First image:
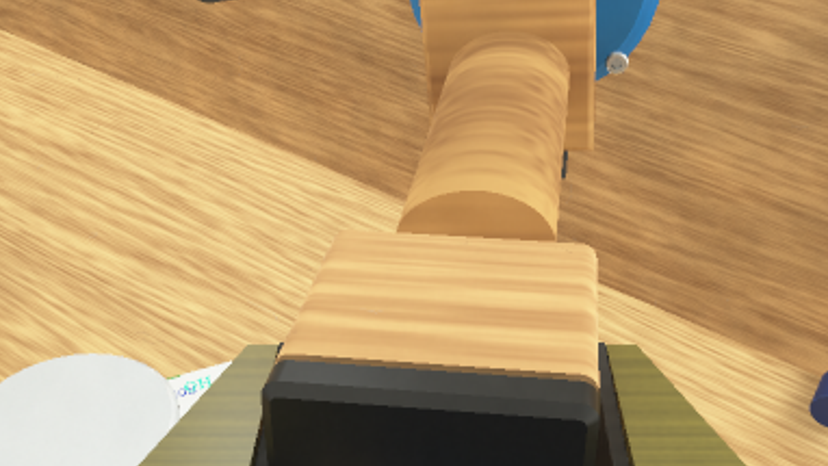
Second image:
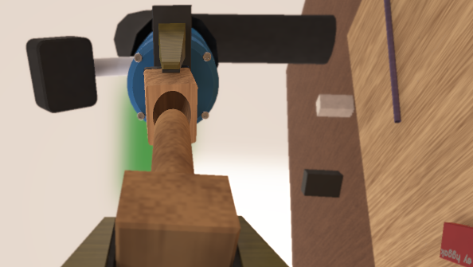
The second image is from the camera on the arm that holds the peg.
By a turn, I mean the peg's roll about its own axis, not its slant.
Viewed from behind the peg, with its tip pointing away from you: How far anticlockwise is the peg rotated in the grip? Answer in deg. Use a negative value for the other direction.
-4.5
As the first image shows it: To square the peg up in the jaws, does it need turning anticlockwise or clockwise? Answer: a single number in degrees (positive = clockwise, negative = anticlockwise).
4.5
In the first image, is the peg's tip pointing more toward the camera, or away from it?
Toward
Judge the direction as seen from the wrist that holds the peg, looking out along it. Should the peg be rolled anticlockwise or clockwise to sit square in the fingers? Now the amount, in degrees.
4.5° anticlockwise
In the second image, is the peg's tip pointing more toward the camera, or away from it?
Away
